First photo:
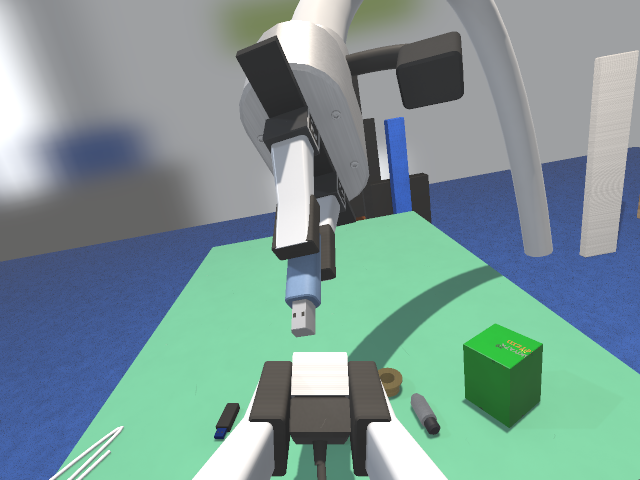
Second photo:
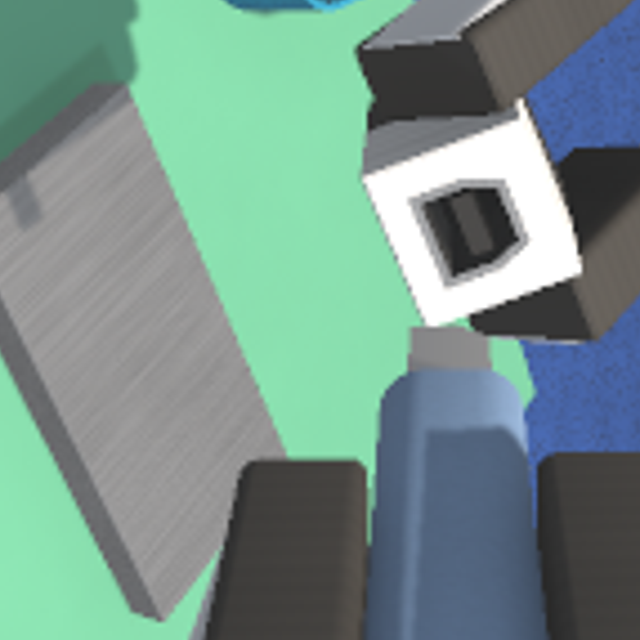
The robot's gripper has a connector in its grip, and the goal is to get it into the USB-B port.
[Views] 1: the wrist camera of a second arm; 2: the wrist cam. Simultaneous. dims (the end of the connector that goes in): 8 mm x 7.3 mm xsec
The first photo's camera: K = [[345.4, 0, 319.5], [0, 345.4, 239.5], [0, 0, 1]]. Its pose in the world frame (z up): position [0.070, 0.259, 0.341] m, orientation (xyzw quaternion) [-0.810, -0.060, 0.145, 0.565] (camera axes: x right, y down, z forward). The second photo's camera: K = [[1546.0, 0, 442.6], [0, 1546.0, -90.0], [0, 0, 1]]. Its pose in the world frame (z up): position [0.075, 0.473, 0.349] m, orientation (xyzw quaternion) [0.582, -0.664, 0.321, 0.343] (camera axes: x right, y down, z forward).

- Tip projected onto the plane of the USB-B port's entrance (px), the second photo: [448, 304]

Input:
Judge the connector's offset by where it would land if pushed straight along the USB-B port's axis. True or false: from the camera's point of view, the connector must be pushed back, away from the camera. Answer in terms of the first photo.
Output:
False

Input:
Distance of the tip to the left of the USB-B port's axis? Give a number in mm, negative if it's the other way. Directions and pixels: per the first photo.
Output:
7
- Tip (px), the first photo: [302, 332]
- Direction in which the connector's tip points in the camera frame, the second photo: [-0.01, -0.21, 0.98]
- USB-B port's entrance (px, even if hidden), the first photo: [319, 360]
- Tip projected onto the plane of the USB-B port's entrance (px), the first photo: [300, 365]

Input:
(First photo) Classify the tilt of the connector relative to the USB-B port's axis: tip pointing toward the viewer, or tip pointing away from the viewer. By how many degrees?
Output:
0°

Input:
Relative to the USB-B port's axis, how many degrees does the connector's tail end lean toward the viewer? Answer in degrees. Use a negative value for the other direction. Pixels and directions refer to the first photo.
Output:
0

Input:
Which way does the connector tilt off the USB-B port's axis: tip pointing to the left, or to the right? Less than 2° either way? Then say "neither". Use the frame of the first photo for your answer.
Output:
neither
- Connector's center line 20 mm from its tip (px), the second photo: [452, 490]

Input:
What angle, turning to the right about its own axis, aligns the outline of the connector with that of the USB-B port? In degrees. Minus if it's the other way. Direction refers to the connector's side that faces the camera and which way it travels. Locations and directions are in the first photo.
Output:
20

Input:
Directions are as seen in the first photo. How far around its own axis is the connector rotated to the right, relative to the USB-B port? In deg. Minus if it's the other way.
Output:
-20
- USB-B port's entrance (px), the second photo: [472, 227]
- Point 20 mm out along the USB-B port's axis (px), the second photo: [478, 324]
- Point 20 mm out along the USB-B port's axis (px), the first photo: [319, 306]
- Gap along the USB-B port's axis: 12 mm
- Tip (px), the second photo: [450, 364]
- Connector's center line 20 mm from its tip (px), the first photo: [303, 286]

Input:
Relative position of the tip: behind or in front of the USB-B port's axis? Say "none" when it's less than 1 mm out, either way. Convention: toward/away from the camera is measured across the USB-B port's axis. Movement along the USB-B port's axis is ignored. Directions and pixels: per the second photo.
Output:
Behind

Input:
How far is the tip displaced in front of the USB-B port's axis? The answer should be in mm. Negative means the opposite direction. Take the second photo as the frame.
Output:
-8
